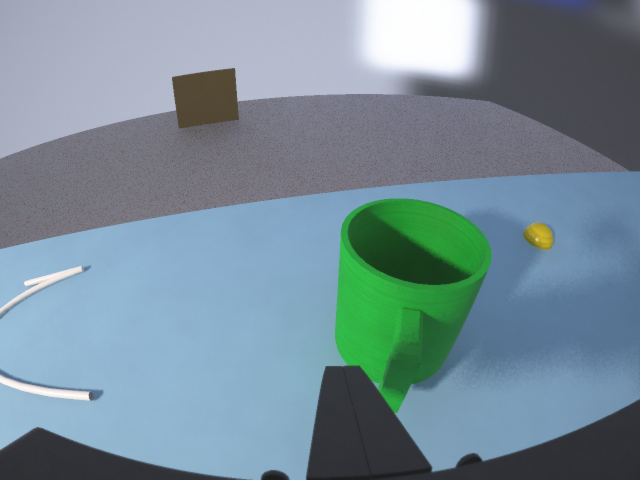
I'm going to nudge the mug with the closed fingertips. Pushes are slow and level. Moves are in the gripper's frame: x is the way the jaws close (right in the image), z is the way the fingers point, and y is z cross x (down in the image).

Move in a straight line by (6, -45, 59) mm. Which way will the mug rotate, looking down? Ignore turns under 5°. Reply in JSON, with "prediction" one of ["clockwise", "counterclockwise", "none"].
{"prediction": "clockwise"}

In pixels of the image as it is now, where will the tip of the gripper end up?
(343, 262)
